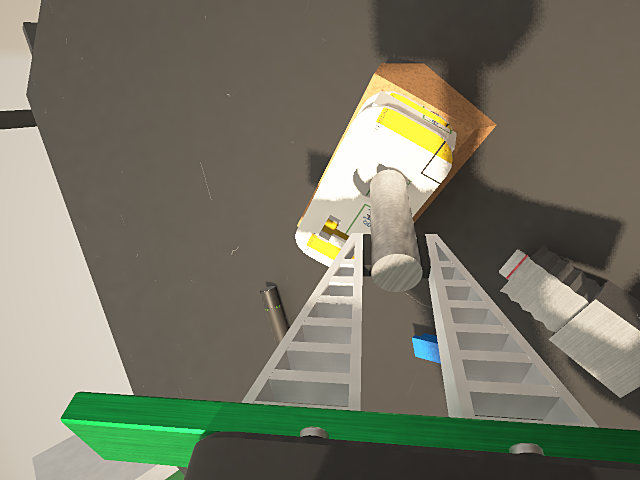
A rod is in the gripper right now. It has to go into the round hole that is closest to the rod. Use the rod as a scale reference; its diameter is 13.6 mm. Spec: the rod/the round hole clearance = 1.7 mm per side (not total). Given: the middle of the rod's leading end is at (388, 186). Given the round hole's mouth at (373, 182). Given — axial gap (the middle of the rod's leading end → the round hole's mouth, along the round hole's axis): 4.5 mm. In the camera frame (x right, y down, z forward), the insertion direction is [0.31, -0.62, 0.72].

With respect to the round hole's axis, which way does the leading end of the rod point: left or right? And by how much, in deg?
11° left

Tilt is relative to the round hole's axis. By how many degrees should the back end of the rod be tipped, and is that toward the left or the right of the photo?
11°, toward the left.

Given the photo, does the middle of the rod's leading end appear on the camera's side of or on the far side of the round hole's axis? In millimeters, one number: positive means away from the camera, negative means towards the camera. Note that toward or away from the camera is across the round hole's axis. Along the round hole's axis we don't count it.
-3.6

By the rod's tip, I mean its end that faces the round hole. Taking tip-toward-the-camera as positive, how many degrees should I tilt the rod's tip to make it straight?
8 degrees

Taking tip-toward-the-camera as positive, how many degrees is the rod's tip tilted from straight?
-8 degrees

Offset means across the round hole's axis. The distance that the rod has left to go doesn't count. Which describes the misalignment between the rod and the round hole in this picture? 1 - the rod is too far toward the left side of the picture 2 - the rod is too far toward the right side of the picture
2
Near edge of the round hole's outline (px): (379, 164)
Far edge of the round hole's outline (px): (367, 198)
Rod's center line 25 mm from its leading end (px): (391, 221)
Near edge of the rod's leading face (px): (393, 170)
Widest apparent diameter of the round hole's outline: 43 px
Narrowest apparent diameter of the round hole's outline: 36 px
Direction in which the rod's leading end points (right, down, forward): [0.10, -0.58, 0.81]
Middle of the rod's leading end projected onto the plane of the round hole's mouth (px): (390, 180)
